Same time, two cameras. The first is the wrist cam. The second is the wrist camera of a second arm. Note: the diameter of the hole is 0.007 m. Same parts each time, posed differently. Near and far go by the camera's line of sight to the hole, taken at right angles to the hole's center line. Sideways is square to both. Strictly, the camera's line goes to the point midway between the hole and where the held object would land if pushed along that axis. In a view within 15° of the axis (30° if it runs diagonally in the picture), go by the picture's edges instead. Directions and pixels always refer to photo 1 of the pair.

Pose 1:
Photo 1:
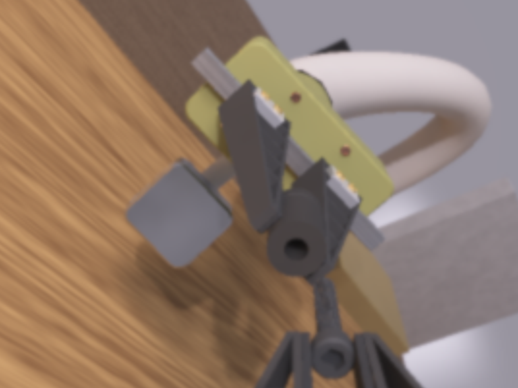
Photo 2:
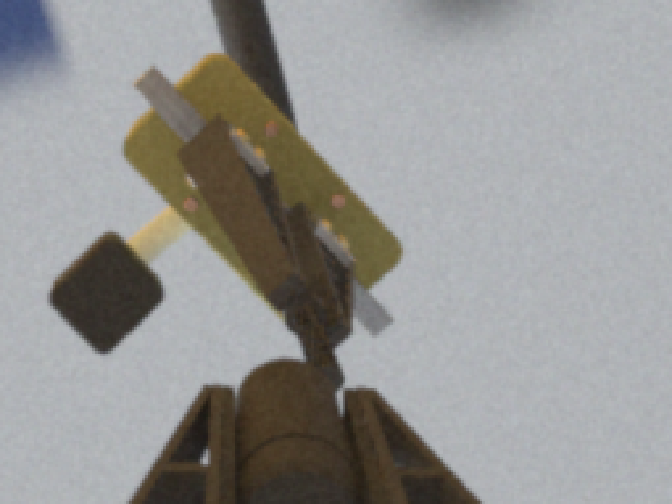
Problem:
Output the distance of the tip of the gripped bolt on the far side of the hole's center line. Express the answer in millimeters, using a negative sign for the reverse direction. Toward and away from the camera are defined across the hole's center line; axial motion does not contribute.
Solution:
6
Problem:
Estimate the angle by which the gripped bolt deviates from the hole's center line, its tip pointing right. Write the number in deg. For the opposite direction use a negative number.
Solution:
0

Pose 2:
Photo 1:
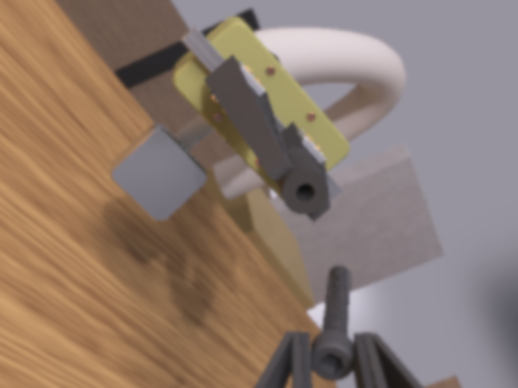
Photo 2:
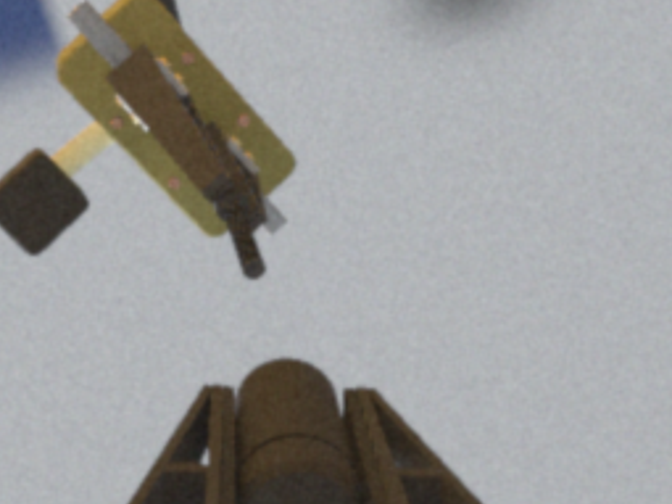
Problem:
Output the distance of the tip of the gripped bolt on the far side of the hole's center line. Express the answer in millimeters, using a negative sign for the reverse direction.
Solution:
-3
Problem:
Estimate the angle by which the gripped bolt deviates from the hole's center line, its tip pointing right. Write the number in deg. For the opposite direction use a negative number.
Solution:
15

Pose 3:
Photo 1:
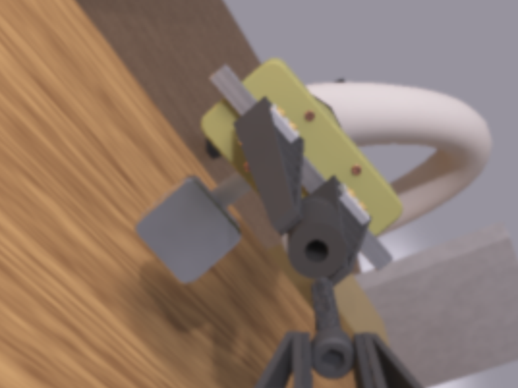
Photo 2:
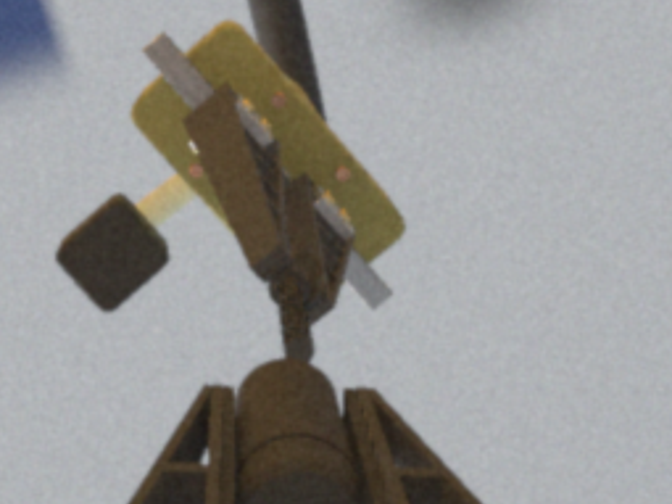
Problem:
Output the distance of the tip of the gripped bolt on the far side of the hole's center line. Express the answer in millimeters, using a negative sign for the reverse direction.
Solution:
4
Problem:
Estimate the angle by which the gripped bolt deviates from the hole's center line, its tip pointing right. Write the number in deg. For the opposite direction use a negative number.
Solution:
0
